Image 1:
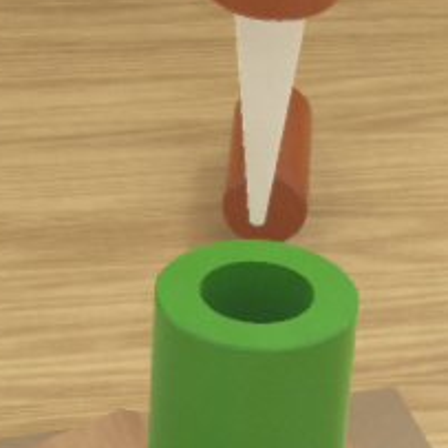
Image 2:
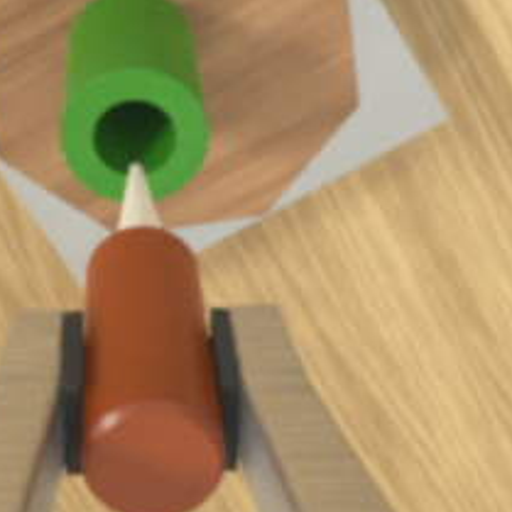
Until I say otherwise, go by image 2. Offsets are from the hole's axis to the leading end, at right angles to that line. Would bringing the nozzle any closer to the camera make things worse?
No
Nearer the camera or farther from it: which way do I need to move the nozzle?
Nearer the camera.
